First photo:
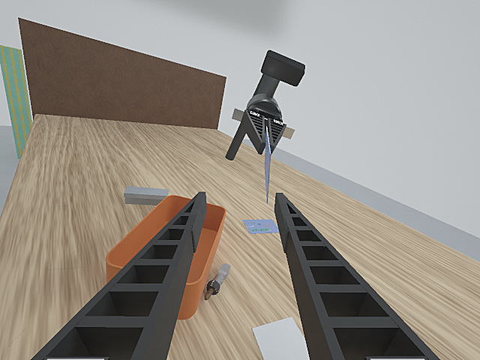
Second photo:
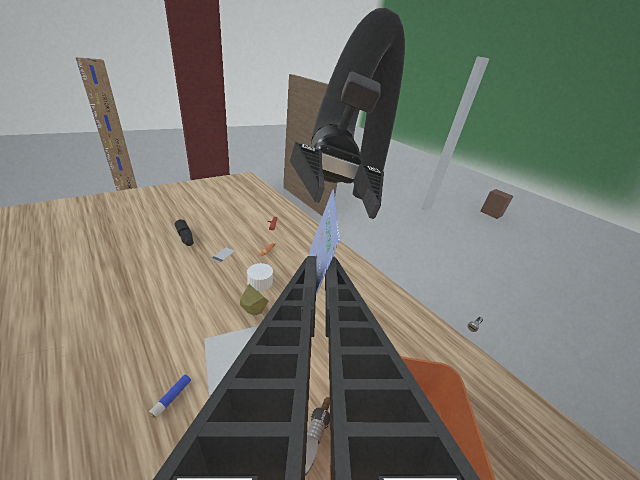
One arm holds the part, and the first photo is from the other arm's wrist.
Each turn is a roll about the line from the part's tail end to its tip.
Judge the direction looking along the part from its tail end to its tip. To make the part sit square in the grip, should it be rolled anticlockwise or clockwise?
anticlockwise
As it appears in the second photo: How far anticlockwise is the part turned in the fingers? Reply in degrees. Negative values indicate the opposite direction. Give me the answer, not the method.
-19
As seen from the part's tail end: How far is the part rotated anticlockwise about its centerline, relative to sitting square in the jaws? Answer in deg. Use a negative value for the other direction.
-19
